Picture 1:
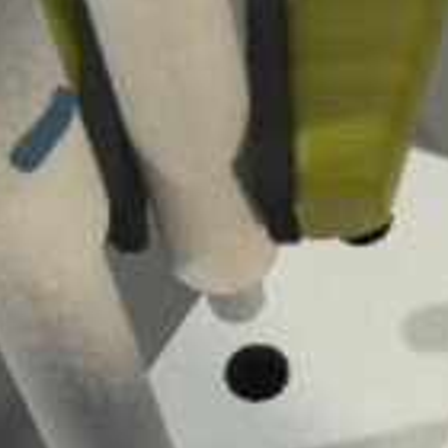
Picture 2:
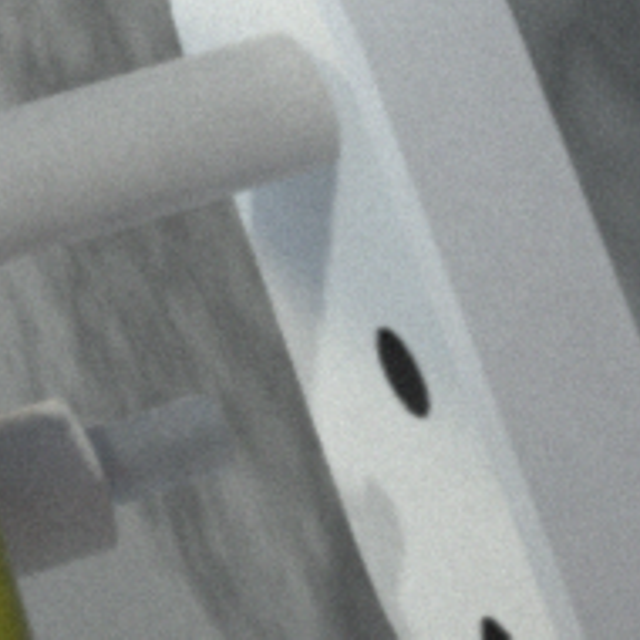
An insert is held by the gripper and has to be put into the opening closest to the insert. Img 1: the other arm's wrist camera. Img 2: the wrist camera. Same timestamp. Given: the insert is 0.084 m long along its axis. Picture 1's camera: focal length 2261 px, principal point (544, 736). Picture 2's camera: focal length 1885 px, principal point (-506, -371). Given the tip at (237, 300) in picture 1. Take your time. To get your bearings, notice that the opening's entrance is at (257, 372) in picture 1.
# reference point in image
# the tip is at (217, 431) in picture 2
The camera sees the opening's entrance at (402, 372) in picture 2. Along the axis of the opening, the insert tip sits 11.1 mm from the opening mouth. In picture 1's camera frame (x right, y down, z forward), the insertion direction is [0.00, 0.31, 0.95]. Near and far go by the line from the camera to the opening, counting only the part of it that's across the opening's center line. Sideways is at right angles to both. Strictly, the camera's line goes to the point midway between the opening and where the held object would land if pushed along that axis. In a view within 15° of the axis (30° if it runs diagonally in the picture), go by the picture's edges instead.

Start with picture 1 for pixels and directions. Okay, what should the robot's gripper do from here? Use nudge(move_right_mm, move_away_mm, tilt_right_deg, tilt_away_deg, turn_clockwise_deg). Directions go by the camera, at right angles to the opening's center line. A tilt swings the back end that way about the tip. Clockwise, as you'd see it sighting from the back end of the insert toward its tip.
nudge(0.1, -0.1, 0, 0, 0)
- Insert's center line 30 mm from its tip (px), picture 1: (172, 51)
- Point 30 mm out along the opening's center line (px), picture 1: (201, 156)
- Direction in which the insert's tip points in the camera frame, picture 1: [0.00, 0.31, 0.95]
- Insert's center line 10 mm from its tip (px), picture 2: (47, 484)
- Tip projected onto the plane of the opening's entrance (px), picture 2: (403, 373)
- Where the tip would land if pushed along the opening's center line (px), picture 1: (256, 371)
